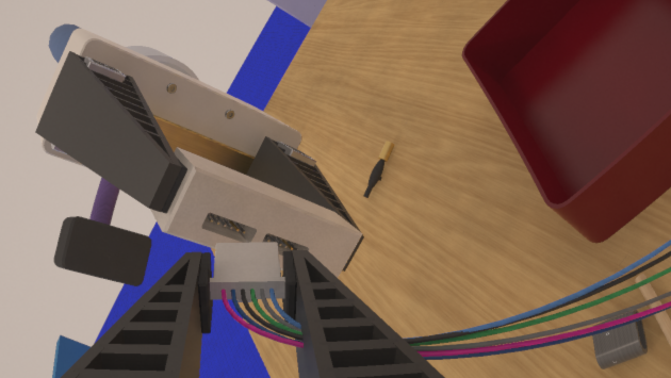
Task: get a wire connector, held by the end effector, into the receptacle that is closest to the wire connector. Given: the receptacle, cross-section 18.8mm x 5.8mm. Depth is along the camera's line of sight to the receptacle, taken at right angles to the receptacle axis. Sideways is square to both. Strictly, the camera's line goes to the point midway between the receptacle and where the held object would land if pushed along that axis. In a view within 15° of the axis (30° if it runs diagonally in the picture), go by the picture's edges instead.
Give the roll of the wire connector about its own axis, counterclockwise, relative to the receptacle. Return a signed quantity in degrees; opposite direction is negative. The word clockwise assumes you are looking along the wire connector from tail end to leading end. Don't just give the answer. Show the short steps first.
Across its leading end, its midline runs from (216, 249) to (277, 248)
Matched to the receptacle, that would run from (219, 236) to (273, 261)
So it's rolled about 30° counterclockwise
Answer: 30
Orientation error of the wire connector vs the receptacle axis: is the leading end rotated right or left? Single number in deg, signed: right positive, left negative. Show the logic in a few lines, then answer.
Leading end at (246, 249)
20 mm back along its center line: (247, 286)
If it were straight, that would be at (274, 282)
The difference has a component of 23.1 px left
At about 3.79 px/mm, that's 23.1 / 3.79 = 6.1 mm
Its tail end leans asin(6.1 / 20) = 18° that way, so its leading end points right
Answer: 18
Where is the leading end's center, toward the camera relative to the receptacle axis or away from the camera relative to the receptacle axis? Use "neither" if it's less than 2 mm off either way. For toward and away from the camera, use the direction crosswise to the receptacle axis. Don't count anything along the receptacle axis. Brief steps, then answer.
Leading end at (246, 249), receptacle at (229, 228)
Gap along the axis ≈ 14.9 mm
Pushed straight in, it lands at (229, 228)
Its miss has a component of 0.0 px away from the camera
Scale that way ≈ 2.66 px/mm
Offset = 0.0 / 2.66 = 0.0 mm
Answer: neither
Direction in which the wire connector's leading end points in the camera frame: [-0.01, -0.43, 0.90]
